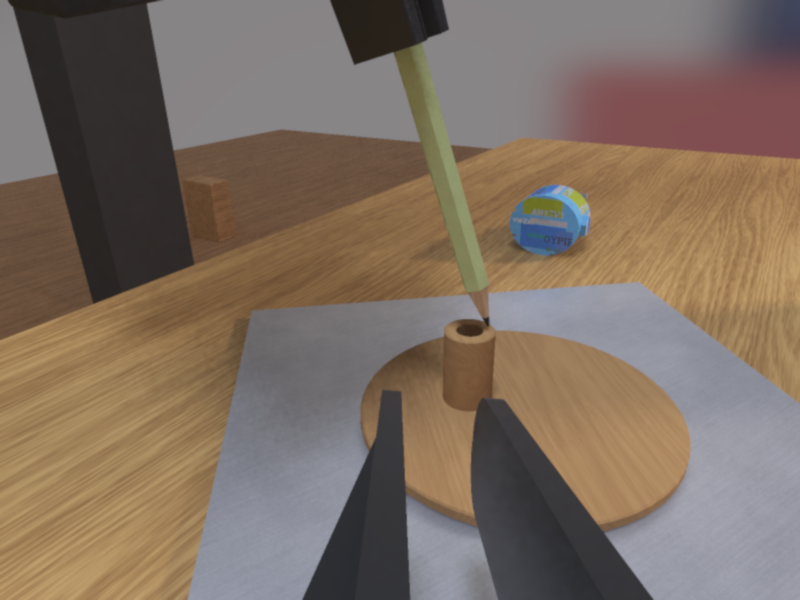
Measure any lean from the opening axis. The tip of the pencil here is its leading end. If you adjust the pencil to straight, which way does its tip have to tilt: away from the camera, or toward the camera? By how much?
Toward the camera, 4 degrees

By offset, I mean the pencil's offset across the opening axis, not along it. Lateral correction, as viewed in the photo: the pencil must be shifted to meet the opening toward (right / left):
Left

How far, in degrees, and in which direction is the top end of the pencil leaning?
16° to the left

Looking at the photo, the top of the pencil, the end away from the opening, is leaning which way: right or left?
left
